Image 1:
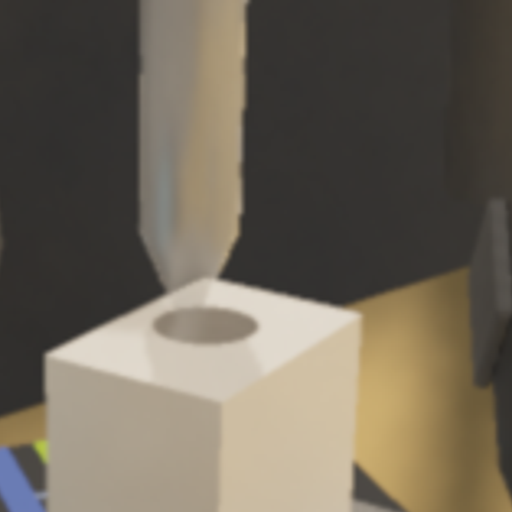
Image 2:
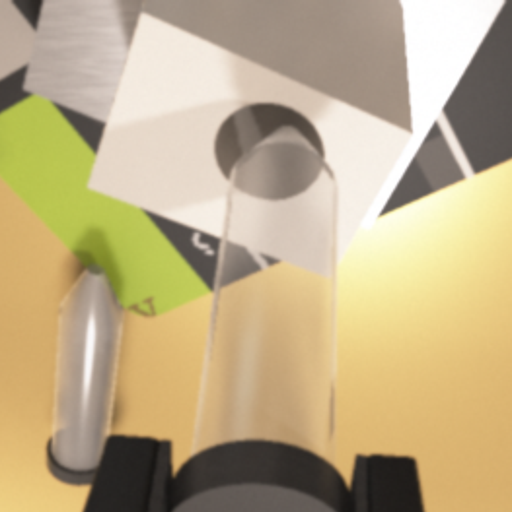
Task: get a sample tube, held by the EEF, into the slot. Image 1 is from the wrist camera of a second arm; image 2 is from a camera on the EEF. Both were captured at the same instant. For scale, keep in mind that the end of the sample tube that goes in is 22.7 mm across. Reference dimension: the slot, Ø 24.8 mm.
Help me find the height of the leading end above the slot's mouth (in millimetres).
1.5 mm
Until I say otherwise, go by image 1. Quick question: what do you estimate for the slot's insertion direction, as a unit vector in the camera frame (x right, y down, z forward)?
[-0.06, 0.96, 0.28]
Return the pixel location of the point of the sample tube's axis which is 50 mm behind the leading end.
[191, 104]
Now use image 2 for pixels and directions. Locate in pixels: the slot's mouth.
[269, 153]
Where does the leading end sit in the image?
[287, 137]
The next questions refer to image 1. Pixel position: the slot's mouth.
[205, 325]
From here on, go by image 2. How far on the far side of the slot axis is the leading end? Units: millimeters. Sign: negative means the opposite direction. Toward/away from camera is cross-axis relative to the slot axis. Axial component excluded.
-5.5
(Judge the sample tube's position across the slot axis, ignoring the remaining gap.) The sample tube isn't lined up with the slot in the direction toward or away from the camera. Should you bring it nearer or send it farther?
Farther
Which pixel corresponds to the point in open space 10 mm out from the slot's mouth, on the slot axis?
[267, 179]
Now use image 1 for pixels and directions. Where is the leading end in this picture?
[187, 311]
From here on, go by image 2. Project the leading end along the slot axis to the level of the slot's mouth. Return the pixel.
[288, 133]
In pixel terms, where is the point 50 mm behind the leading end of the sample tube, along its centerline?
[276, 283]
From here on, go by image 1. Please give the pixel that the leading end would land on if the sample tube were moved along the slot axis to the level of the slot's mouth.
[187, 317]
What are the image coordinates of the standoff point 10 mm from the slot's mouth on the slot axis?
[206, 284]
